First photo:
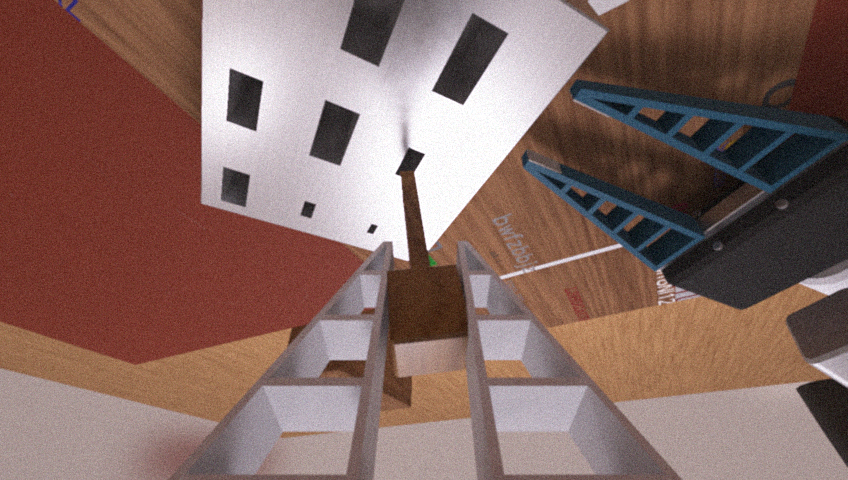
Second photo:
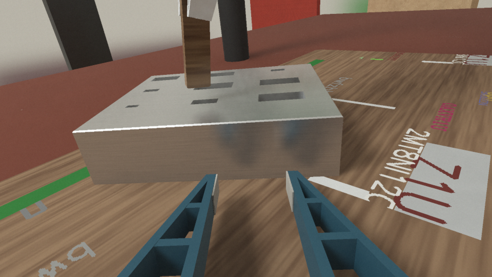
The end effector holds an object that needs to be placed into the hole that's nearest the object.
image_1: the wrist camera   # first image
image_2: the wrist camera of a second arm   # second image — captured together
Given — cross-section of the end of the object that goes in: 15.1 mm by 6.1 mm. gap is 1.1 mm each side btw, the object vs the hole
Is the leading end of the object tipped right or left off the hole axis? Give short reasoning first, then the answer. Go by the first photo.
Leading end at (407, 184)
50 mm back along its center line: (419, 273)
If it were straight, that would be at (403, 283)
The difference has a component of 15.7 px right
At about 2.93 px/mm, that's 15.7 / 2.93 = 5.4 mm
Its rear end leans asin(5.4 / 50) = 6° that way, so its leading end points left
Final answer: Left
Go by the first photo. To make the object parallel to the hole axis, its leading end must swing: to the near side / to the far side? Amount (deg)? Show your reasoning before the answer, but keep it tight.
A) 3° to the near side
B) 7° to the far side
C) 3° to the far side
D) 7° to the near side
Leading end at (407, 184)
50 mm back along its center line: (419, 273)
If it were straight, that would be at (403, 283)
The difference has a component of 9.2 px to the near side
At about 1.58 px/mm, that's 9.2 / 1.58 = 5.8 mm
Its rear end leans asin(5.8 / 50) = 7° that way, so its leading end points to the far side
Final answer: D
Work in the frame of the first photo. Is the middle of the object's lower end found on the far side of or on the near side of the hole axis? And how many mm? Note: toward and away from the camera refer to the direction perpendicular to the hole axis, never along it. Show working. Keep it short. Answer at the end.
The first photo: leading end at (407, 184), hole at (409, 164)
The second photo: leading end at (197, 86), hole at (204, 101)
Let g be the gap along the axis, d the offset away from the first photo's camera, and s the offset to the right in the first photo
s ≈ -0.4 mm
In the first photo it looks 8.6 mm out along the axis: 0.64 g + 0.77 d = 8.6
In the second photo it looks 9.9 mm out along the axis: 0.95 g - 0.04 d - 0.31 s = 9.9
Solving: g = 10.4 mm, d = 2.5 mm
Final answer: Far side, 2.5 mm
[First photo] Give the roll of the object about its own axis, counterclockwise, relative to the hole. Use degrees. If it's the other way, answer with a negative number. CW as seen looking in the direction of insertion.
26
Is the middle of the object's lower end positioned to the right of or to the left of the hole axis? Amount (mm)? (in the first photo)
Left, 0.4 mm
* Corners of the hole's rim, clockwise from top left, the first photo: (409, 146), (426, 153), (410, 180), (393, 174)
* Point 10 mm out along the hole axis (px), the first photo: (409, 179)
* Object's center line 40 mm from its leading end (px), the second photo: (195, 18)
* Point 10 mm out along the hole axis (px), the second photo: (202, 86)
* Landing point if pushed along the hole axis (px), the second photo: (200, 102)
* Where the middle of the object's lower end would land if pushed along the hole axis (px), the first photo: (408, 168)
